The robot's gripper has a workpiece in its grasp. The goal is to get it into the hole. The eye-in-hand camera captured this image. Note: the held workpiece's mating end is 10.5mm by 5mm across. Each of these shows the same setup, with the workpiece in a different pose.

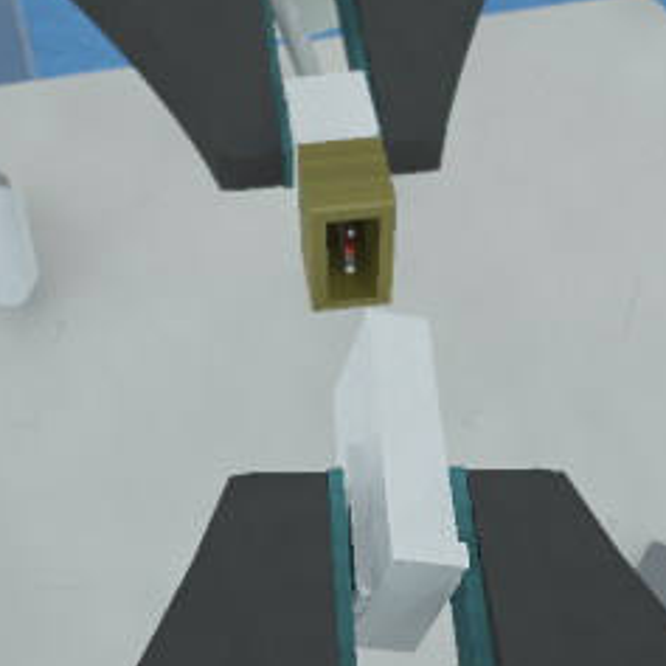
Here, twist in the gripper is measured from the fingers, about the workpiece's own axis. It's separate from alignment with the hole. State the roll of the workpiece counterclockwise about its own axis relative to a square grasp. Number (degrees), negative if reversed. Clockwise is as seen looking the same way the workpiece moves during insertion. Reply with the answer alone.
-13
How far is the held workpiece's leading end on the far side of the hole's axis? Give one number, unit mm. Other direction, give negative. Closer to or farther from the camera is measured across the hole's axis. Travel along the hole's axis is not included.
-9.7
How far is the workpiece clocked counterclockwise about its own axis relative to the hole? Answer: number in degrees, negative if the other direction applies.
-16
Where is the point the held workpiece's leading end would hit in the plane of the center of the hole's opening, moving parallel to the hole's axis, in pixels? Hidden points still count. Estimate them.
(341, 187)
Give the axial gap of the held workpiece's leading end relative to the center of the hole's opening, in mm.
22.6

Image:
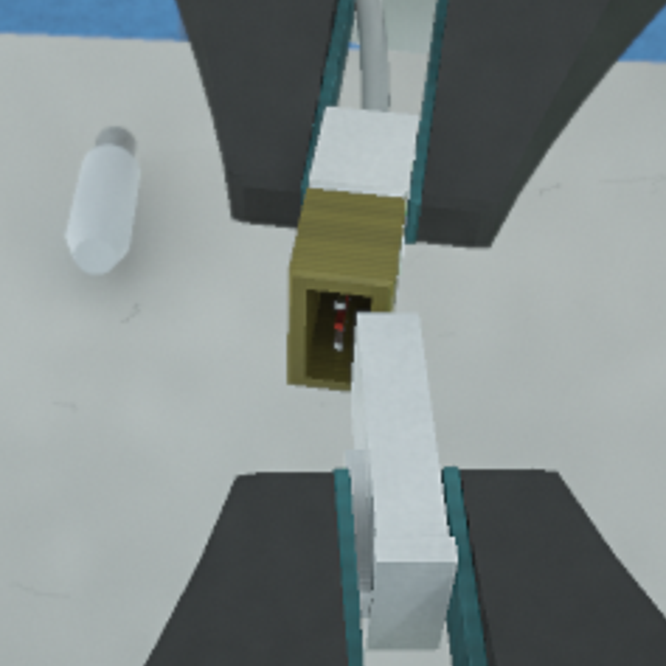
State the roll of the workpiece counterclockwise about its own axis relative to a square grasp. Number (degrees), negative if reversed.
0
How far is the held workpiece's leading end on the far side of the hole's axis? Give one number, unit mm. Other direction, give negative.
-0.7
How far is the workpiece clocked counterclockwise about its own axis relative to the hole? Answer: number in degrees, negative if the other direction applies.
0
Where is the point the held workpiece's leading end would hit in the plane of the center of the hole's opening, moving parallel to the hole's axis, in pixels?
(385, 341)
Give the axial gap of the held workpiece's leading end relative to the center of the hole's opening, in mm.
1.6

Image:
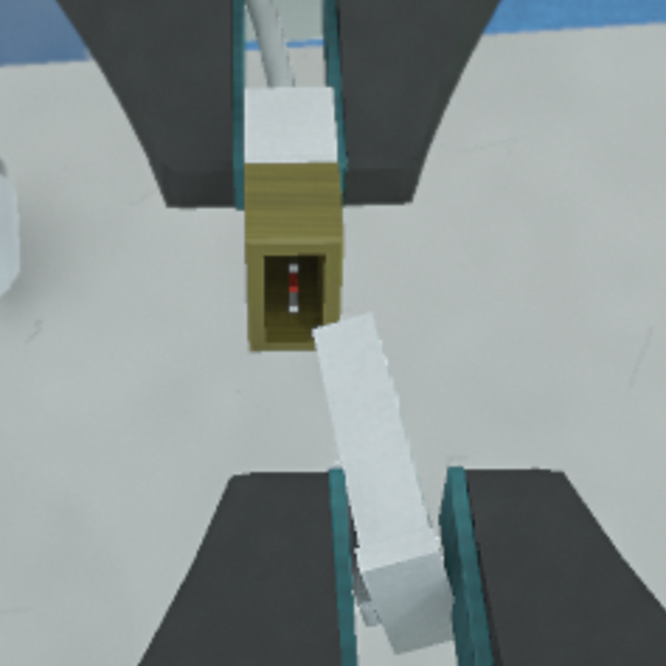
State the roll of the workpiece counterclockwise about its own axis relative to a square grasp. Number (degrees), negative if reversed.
16
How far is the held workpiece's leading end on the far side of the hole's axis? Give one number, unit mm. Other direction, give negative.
-1.9
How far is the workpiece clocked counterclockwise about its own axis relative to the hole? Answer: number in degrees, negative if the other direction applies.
15
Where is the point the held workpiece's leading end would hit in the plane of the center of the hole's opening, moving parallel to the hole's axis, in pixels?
(348, 281)
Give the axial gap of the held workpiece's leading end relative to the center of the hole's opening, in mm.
9.8

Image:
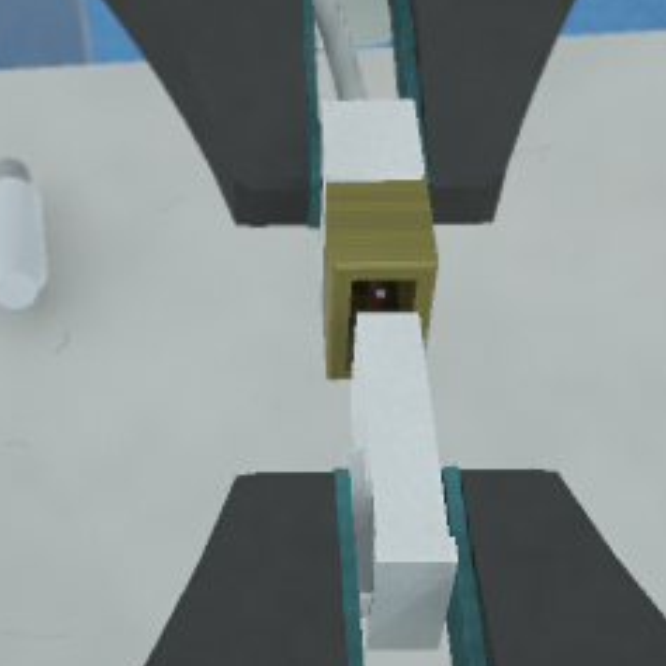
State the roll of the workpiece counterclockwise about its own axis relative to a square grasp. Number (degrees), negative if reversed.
0
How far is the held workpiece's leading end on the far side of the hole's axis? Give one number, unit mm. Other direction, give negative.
0.0
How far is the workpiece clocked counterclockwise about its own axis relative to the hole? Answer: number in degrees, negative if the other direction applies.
0
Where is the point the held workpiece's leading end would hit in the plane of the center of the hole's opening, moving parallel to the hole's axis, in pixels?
(380, 327)
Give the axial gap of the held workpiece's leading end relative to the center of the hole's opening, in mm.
3.4

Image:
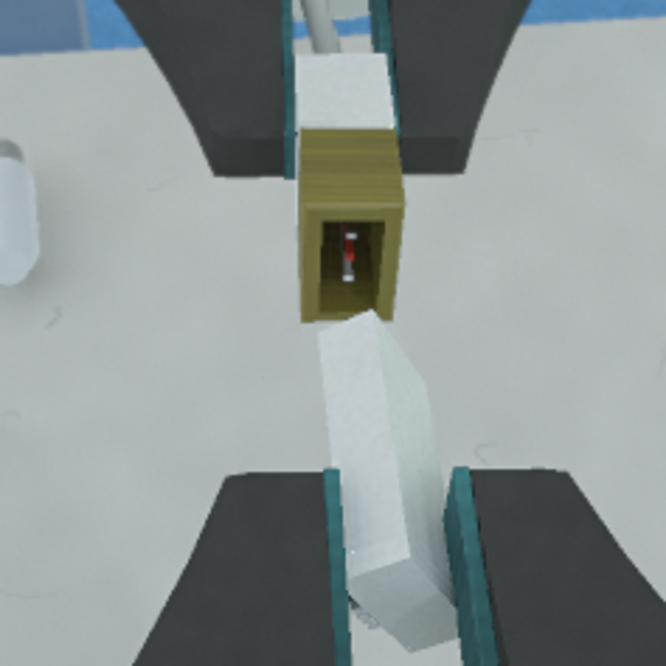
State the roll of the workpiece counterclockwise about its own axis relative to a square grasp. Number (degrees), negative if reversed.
30
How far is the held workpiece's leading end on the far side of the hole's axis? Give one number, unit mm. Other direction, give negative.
0.9
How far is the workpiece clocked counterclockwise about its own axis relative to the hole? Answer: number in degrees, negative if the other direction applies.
30
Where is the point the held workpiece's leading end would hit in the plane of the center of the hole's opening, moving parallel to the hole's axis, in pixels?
(364, 274)
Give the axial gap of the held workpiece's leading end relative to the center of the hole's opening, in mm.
10.1

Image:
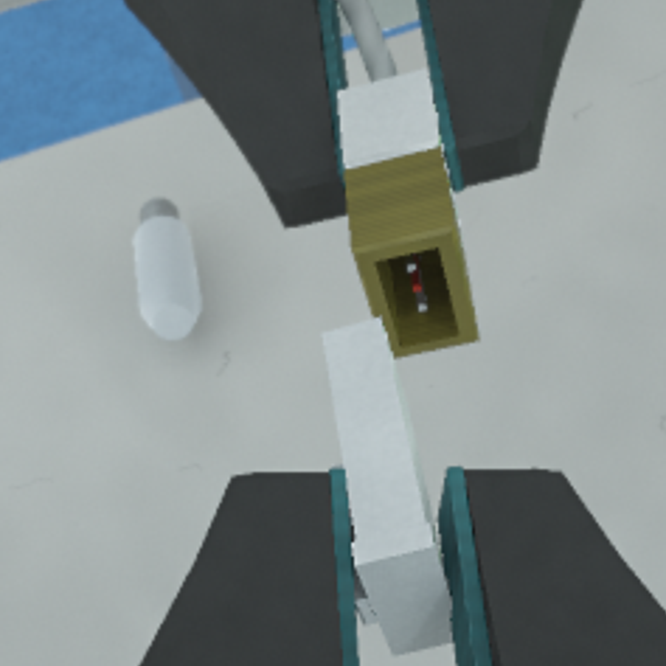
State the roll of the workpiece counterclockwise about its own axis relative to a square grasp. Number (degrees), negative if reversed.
17
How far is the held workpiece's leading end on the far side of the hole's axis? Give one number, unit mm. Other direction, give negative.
1.2
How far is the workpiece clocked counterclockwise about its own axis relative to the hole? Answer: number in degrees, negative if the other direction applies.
0
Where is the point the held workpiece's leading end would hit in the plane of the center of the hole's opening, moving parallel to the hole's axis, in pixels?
(361, 316)
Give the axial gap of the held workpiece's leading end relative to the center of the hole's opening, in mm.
6.0

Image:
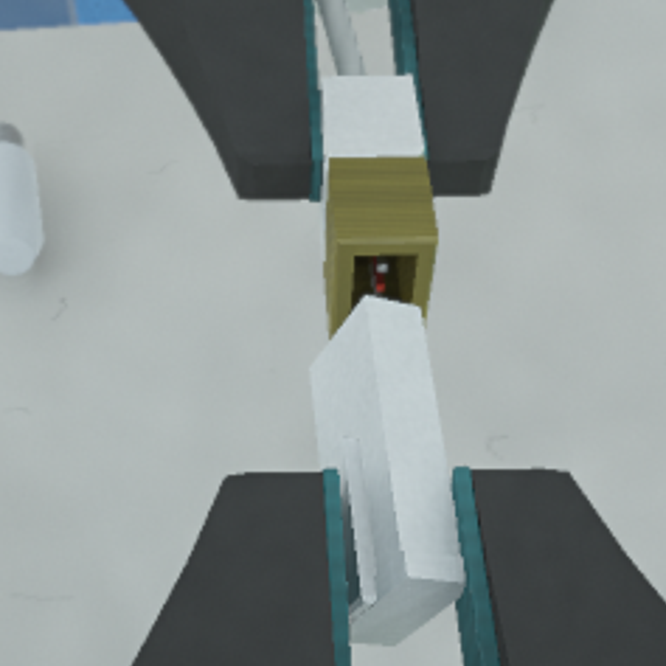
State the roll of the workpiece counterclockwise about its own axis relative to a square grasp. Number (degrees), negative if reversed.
-23
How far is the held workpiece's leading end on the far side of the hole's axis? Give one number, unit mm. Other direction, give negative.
-3.8
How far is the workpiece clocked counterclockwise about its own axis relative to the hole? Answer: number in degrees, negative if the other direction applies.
-23
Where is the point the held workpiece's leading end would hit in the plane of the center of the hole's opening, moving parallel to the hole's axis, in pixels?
(356, 272)
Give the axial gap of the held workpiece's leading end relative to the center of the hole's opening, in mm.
7.4

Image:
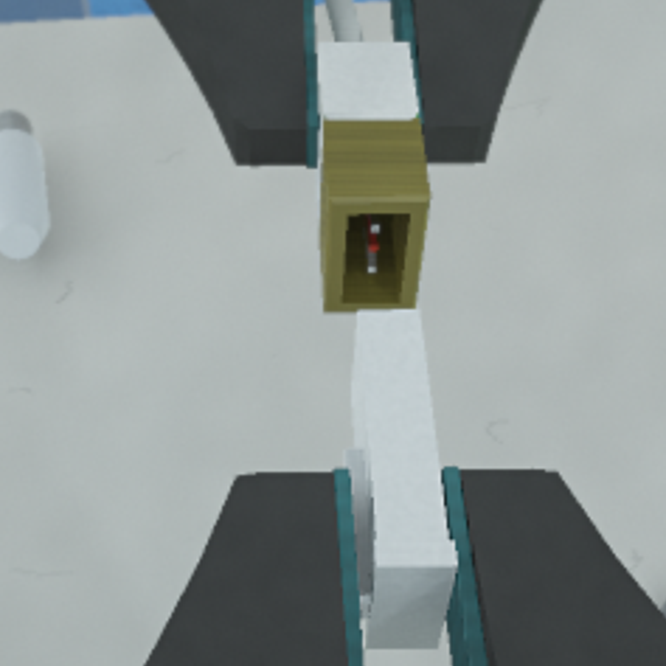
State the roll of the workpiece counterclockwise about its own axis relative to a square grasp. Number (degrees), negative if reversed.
0
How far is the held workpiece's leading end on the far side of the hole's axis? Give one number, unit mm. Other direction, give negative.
0.0
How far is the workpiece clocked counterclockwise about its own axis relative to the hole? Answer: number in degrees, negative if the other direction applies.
0
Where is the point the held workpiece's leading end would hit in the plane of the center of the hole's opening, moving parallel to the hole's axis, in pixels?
(374, 260)
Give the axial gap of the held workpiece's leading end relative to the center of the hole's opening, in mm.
10.9
